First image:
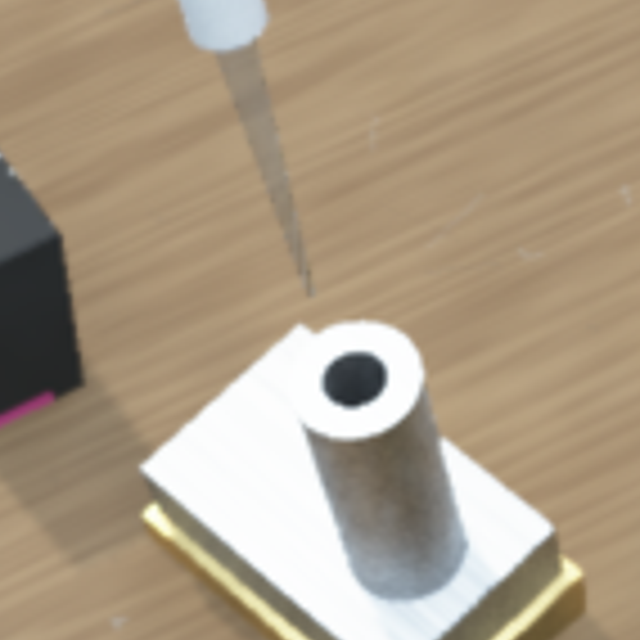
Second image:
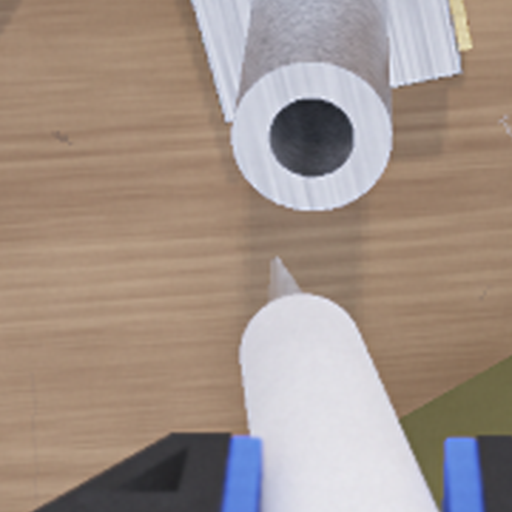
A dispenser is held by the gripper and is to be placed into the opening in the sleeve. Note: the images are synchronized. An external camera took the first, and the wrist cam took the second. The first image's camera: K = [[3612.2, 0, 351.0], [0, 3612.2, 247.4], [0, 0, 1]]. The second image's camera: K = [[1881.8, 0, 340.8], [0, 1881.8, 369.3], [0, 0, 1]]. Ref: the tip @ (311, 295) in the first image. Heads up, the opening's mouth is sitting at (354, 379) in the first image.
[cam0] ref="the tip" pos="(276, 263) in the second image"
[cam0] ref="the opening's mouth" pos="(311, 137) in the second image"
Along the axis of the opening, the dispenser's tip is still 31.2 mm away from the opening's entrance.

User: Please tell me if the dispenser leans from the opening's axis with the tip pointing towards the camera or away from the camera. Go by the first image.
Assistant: towards
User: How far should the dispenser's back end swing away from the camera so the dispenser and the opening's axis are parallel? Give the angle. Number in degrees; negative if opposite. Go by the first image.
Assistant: -17.8
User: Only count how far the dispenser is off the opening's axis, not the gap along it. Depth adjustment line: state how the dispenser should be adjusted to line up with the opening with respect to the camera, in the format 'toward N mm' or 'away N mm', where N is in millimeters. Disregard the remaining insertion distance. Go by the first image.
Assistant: away 4 mm
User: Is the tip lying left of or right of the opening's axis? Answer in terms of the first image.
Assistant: left
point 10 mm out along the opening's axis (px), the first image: (344, 345)
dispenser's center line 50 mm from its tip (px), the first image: (230, 30)
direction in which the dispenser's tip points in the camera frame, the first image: [0.23, 0.77, 0.60]
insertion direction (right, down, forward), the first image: [0.16, 0.56, 0.81]
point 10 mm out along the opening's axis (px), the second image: (309, 168)
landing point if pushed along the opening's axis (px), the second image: (285, 158)
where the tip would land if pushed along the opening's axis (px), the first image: (345, 403)
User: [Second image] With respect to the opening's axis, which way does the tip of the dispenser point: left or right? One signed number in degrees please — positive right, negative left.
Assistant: -3.8
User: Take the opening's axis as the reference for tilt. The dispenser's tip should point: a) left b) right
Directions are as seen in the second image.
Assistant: b
